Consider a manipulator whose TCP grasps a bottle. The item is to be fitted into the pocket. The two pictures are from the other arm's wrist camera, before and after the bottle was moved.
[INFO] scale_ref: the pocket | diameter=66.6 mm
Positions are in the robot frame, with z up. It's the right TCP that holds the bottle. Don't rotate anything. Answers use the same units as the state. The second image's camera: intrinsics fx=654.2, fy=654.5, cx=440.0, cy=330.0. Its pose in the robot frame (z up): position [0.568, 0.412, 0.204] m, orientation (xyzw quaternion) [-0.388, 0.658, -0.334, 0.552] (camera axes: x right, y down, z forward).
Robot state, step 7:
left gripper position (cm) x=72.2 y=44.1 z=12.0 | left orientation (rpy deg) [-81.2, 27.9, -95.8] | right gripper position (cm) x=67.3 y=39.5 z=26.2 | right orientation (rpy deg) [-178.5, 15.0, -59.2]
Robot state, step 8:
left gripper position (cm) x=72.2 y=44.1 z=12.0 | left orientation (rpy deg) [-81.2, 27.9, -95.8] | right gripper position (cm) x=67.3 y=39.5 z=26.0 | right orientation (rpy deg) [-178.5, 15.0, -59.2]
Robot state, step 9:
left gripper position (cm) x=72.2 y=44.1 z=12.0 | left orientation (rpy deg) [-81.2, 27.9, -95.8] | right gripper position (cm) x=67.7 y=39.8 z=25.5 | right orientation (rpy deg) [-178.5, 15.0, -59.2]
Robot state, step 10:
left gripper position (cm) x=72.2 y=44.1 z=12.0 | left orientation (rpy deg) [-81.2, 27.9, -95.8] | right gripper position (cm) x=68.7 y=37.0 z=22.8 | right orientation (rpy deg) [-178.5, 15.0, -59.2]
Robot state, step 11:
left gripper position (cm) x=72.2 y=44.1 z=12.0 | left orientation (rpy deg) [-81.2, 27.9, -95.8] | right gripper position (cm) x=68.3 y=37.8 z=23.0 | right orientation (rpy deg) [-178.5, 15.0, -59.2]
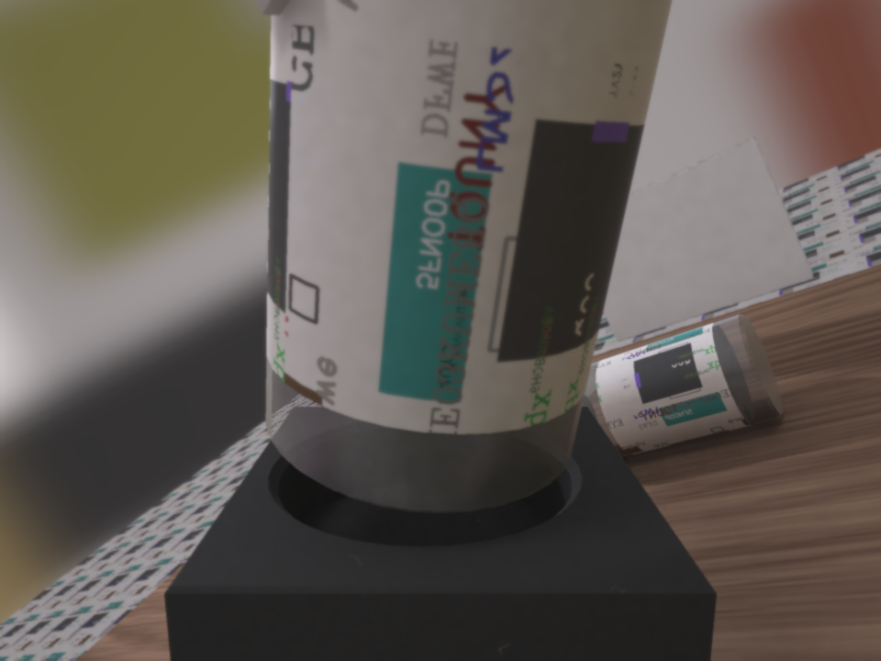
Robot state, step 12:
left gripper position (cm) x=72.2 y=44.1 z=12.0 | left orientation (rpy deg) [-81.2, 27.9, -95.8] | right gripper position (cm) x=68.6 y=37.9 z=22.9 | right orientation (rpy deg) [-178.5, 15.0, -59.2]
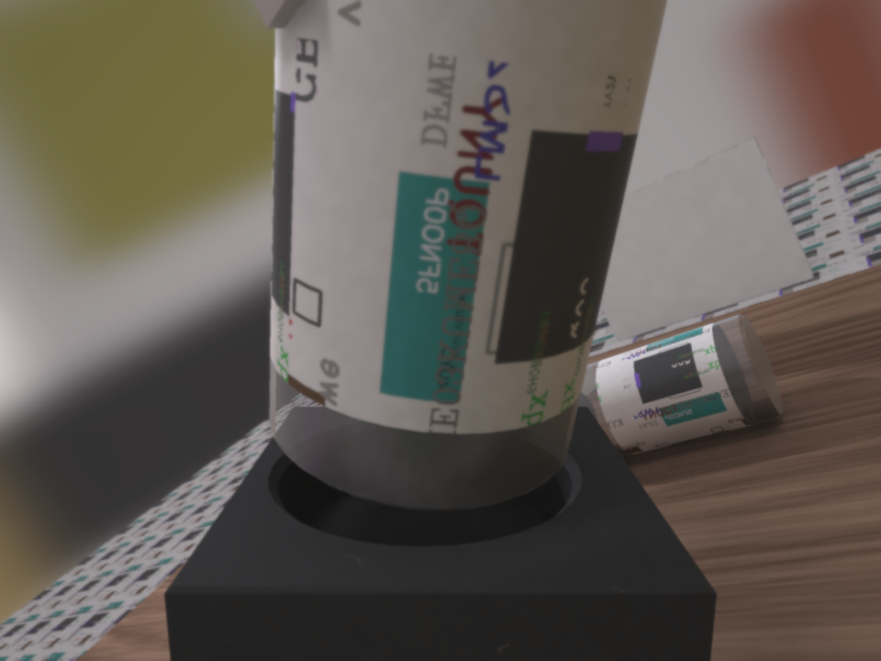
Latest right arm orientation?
[-178.5, 15.0, -59.2]

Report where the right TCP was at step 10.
x=68.7 y=37.0 z=22.8

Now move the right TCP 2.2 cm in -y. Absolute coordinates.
x=68.6 y=35.7 z=22.9
